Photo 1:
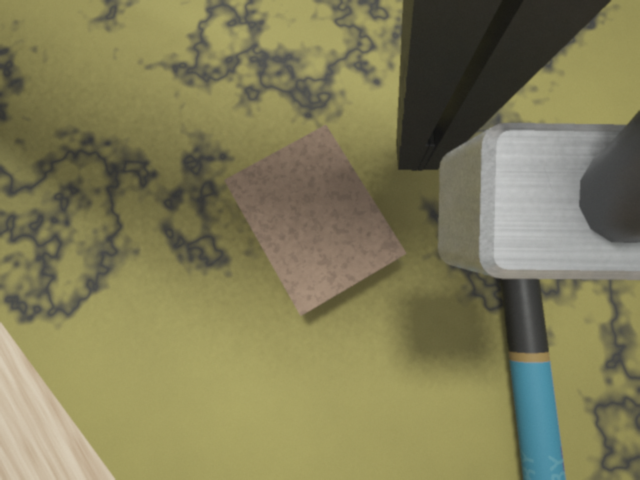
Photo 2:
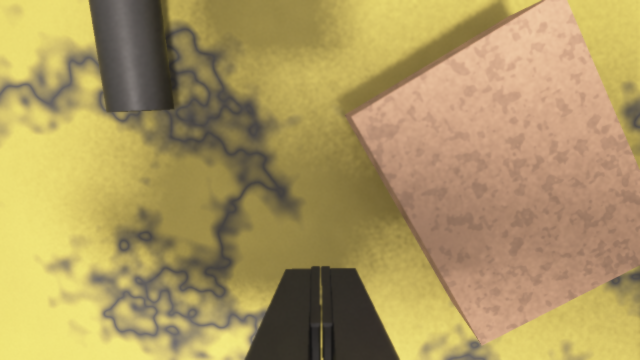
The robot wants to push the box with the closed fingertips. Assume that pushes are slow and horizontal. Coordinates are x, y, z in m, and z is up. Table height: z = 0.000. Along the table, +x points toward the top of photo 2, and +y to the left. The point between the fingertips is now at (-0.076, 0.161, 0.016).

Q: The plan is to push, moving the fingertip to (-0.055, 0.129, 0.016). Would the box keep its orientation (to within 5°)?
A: Yes
